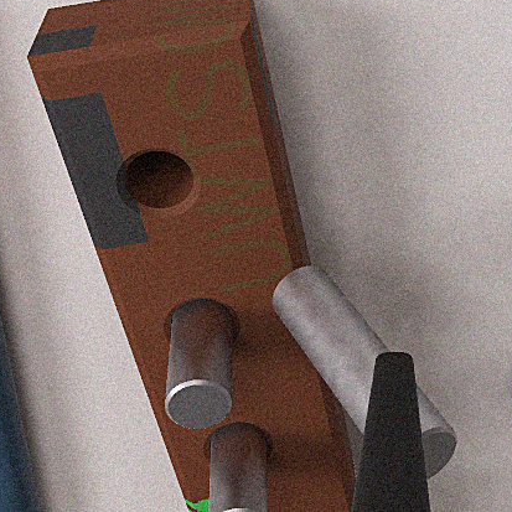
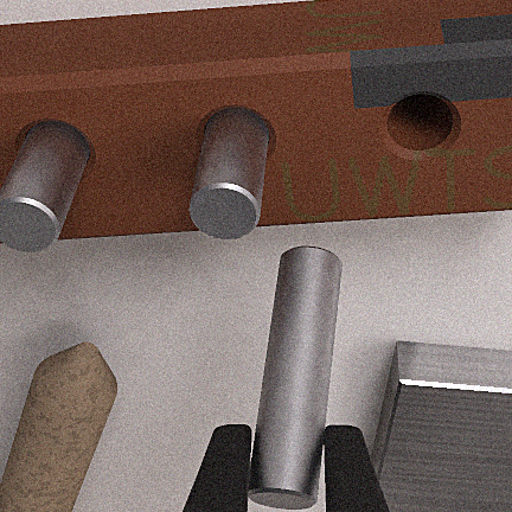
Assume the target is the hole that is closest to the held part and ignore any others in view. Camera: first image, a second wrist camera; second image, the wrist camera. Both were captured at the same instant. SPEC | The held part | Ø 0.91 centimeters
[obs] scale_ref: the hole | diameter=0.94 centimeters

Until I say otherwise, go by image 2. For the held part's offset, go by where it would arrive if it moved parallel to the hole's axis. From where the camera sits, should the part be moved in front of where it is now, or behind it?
in front
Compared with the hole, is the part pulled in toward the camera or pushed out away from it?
Pushed out
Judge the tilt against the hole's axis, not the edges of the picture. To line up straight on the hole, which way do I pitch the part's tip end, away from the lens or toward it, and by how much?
Away from the lens, 22°
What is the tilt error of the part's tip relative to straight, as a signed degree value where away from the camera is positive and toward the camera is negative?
-22°
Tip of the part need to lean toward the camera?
No
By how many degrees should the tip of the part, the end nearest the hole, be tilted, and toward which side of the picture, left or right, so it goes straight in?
7° to the left
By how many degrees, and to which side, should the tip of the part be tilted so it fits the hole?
7° to the left
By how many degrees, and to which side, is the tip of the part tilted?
7° to the right
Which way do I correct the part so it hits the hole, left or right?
right
